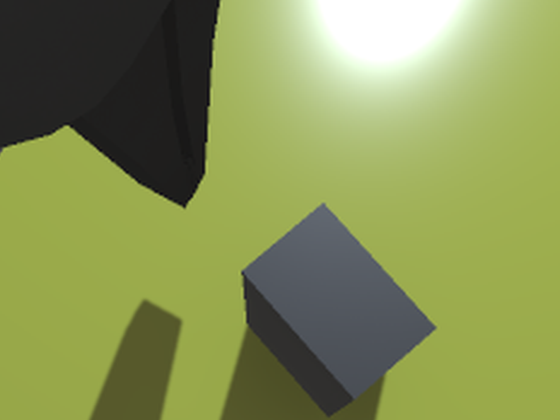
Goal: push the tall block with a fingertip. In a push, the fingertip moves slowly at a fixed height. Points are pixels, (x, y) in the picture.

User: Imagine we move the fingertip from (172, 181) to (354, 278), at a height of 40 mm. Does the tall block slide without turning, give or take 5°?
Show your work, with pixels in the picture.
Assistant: In the picture, it goes mostly right.
The center of mass is at (326, 326). Projected to the push's height, it's at (327, 322).
The push's line passes above the center of mass.
Pushing right, above the center of mass, turns it clockwise.
Answer: No.
